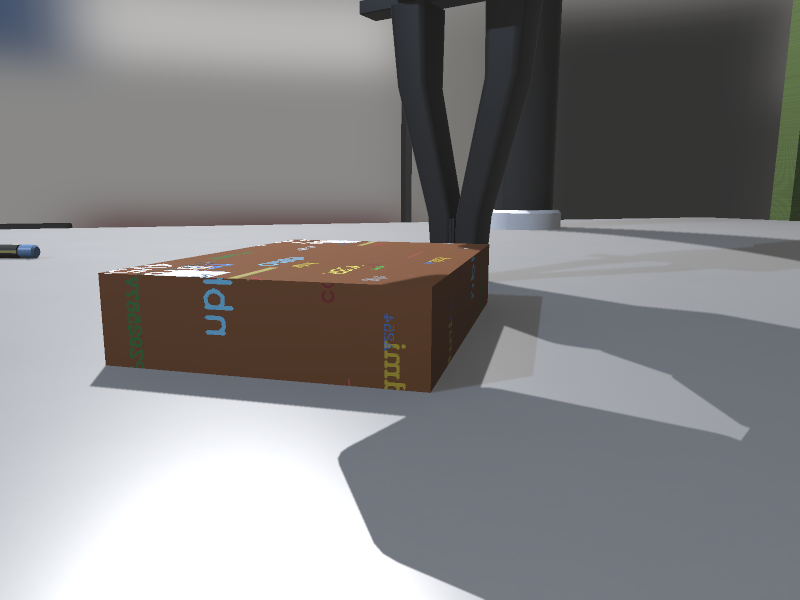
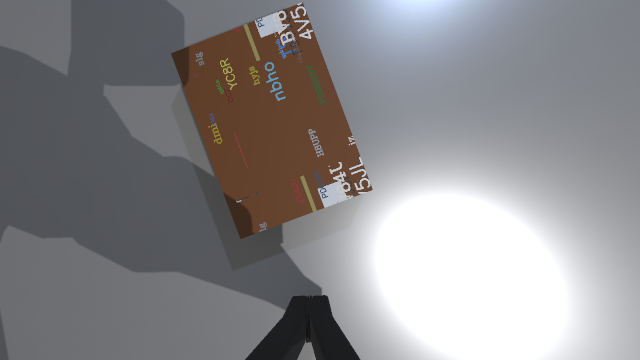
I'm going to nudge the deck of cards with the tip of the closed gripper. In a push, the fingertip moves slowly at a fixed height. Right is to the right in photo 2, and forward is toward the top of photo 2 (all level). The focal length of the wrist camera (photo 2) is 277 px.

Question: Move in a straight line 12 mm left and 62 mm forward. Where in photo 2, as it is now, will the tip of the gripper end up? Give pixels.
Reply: [288, 192]

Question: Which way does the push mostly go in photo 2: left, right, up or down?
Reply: up

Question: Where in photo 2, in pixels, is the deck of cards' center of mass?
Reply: [275, 125]

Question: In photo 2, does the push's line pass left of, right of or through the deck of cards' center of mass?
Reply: Through it

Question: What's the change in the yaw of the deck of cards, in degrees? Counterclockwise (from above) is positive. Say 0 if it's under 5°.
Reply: 0
